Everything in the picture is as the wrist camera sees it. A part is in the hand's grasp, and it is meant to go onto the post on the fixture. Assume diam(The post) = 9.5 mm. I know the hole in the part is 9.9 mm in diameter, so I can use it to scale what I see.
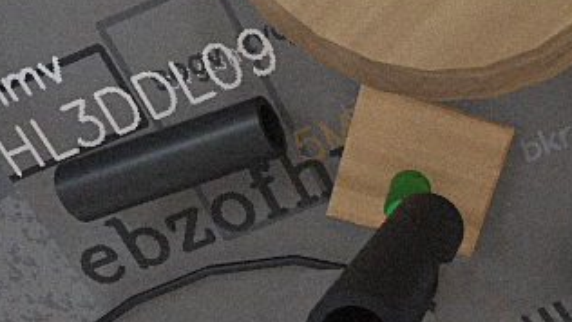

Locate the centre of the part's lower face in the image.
(427, 227)

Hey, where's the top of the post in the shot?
(404, 216)

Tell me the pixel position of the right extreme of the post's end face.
(421, 219)

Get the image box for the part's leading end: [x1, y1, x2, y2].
[391, 191, 464, 261]

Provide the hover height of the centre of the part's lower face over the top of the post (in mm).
20.1

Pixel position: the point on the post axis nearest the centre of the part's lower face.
(395, 253)

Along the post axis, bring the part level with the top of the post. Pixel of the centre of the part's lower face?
(433, 192)

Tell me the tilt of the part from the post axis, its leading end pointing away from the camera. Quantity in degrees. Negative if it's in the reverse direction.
+0.6

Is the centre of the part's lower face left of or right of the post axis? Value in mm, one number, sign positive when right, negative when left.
+5.0

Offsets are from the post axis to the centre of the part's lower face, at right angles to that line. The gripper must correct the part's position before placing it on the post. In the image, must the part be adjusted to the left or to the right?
To the left

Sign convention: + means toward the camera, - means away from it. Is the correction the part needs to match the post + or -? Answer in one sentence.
The correction is -.

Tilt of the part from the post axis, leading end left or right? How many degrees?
9.1 degrees right
